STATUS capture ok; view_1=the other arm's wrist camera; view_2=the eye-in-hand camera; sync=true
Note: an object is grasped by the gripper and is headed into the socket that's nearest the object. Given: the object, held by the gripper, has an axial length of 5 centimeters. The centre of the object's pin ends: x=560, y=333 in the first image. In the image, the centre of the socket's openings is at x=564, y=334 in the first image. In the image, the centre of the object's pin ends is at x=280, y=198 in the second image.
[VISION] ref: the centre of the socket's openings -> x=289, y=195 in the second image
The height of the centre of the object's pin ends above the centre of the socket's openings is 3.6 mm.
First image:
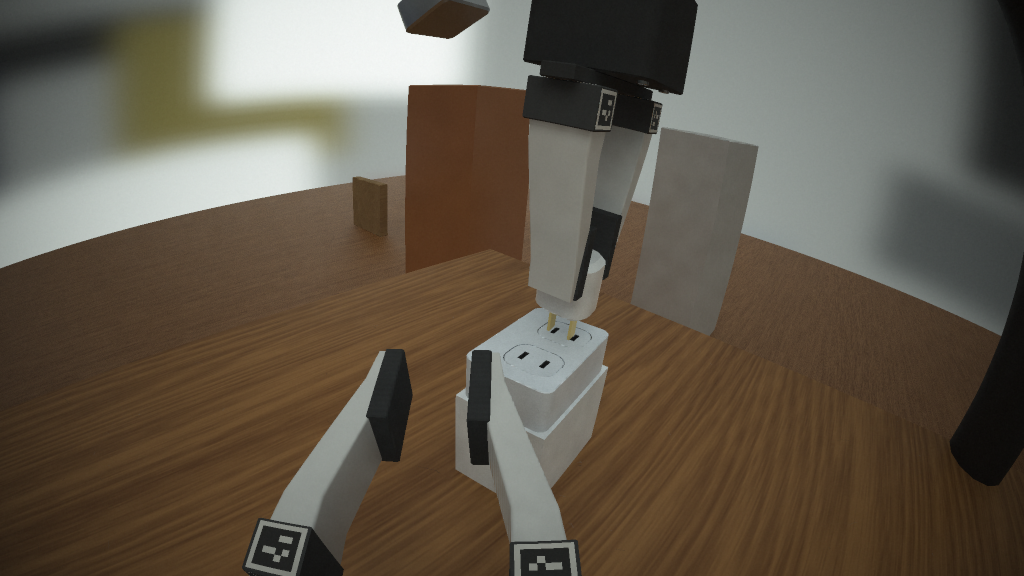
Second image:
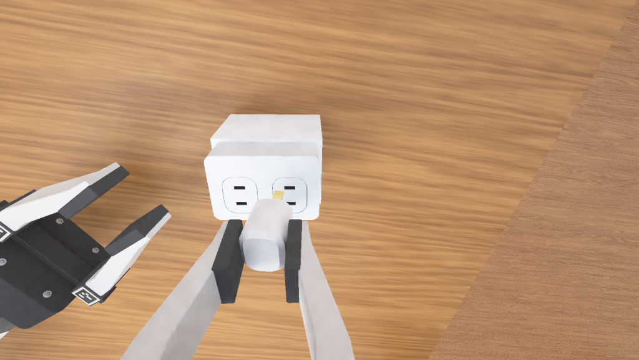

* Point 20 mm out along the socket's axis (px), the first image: x=569, y=302
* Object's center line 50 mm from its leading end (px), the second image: x=261, y=255
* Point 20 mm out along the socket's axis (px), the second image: x=288, y=212
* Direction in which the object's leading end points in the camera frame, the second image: [0.09, -0.54, 0.84]
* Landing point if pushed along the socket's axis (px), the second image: x=280, y=196
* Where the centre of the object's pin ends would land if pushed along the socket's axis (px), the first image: x=559, y=338

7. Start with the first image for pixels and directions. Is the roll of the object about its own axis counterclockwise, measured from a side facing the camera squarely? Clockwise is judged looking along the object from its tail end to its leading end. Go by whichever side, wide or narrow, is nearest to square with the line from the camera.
No

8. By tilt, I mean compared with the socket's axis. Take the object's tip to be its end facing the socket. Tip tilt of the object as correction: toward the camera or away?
As correction, the tip should be tilted 7.8° toward the camera.

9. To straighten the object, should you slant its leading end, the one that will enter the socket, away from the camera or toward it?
toward

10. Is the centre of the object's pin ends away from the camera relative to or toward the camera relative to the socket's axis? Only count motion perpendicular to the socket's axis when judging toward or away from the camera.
Toward

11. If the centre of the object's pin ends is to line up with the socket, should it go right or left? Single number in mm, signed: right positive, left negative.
2
